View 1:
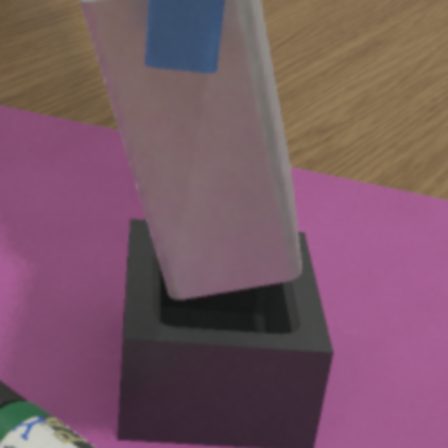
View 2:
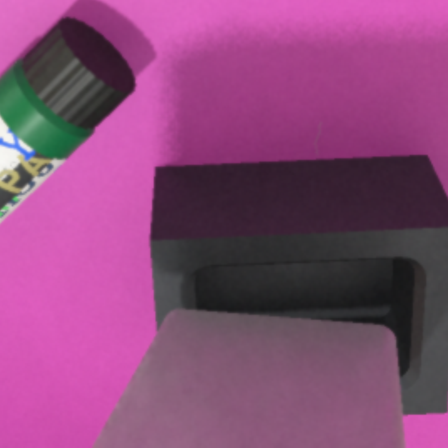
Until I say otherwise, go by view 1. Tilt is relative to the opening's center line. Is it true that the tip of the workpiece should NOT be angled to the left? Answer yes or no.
no

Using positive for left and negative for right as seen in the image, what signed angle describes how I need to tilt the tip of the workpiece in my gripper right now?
16.9°

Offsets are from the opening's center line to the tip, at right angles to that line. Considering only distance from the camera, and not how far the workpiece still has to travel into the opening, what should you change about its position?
Move it farther from the camera

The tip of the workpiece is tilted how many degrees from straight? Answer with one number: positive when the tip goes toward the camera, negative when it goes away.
-12.1°

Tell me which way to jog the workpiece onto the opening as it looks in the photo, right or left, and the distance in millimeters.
Left, 1 millimeter

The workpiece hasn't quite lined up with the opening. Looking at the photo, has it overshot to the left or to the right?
It has overshot to the right.

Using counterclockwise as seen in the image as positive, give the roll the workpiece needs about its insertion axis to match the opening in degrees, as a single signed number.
2.1

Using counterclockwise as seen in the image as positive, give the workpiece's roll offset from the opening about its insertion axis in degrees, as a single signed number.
-2.1
